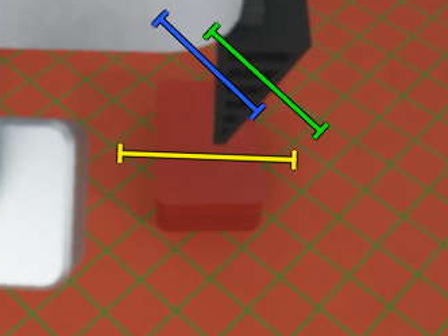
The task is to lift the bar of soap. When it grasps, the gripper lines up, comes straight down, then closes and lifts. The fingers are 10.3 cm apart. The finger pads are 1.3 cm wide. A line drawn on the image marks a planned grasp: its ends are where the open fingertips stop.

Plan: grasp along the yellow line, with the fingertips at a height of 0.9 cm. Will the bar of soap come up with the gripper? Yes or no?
Yes
